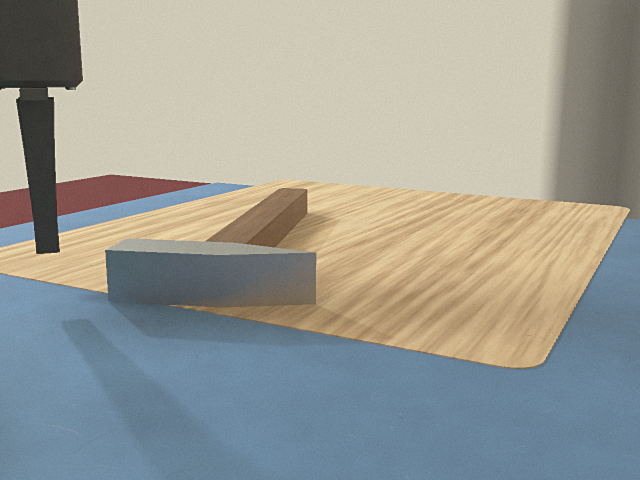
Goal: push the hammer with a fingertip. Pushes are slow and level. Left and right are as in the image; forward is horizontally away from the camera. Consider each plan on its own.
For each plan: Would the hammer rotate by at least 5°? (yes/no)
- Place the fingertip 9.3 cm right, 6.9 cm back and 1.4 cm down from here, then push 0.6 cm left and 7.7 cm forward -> no
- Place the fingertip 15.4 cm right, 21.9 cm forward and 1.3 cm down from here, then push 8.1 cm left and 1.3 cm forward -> yes
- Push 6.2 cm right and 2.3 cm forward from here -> yes
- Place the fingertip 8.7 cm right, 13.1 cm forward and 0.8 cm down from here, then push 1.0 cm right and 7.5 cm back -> yes
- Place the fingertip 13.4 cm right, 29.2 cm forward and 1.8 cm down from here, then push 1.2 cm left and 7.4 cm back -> no
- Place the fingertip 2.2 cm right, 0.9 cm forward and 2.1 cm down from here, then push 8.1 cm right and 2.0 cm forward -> yes
